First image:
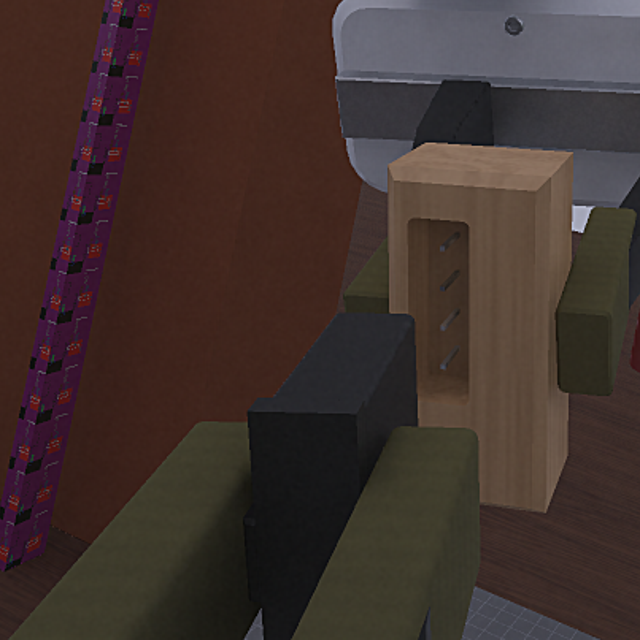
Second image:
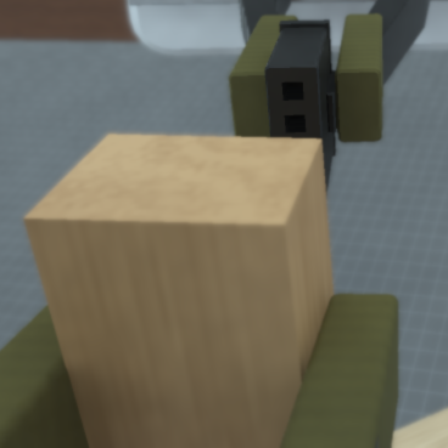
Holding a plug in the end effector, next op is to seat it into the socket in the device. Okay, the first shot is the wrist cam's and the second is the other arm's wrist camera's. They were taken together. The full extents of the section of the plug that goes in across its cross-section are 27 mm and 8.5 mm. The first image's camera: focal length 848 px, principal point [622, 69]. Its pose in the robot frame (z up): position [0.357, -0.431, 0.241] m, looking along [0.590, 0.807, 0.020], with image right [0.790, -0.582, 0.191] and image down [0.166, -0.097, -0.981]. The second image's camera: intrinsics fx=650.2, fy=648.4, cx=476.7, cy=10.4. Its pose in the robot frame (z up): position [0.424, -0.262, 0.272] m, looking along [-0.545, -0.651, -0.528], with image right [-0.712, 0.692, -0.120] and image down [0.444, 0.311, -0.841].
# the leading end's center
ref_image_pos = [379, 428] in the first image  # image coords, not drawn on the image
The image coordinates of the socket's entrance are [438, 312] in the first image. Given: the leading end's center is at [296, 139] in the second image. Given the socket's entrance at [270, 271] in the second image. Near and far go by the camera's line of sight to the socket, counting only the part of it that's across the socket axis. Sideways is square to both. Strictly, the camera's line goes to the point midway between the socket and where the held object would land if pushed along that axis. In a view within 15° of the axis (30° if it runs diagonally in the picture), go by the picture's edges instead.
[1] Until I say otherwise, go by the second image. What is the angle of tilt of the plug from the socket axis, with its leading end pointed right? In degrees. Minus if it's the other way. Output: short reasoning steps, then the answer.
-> Leading end at [296, 139]
10 mm back along its center line: [303, 111]
If it were straight, that would be at [311, 109]
The difference has a component of 6.3 px left
At about 5.59 px/mm, that's 6.3 / 5.59 = 1.1 mm
Its back end leans asin(1.1 / 10) = 6° that way, so its leading end points right
Answer: 6

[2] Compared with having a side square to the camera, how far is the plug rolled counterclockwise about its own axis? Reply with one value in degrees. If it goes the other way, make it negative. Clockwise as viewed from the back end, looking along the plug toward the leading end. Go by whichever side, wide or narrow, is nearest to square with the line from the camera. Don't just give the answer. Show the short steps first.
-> Across its leading end, its midline runs from [270, 140] to [322, 138]
Square to the camera, that would run from [270, 134] to [321, 144]
So it's rolled about 16° clockwise
Answer: -16

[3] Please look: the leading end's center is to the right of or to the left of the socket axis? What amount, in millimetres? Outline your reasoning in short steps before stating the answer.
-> Leading end at [296, 139], socket at [270, 271]
Gap along the axis ≈ 29.4 mm
Pushed straight in, it lands at [232, 268]
Its miss has a component of 36.5 px left
Scale that way ≈ 8.1 px/mm
Offset = 36.5 / 8.1 = 4.5 mm
Answer: left, 4.5 mm

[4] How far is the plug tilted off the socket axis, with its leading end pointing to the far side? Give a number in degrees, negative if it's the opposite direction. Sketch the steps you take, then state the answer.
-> Leading end at [296, 139]
10 mm back along its center line: [303, 111]
If it were straight, that would be at [311, 109]
The difference has a component of 4.2 px to the far side
At about 4.73 px/mm, that's 4.2 / 4.73 = 0.9 mm
Its back end leans asin(0.9 / 10) = 5° that way, so its leading end points to the near side
Answer: -5
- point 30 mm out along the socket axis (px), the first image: [335, 430]
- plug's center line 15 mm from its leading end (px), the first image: [329, 528]
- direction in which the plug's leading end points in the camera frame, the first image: [0.02, -0.18, 0.98]
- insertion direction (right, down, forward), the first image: [0.16, -0.14, 0.98]
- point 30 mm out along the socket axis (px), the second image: [326, 140]
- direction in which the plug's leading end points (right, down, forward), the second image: [0.13, 0.33, -0.94]
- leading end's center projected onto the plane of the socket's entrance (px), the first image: [471, 313]

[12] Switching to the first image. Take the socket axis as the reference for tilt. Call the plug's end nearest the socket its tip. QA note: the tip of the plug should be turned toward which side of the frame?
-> Right
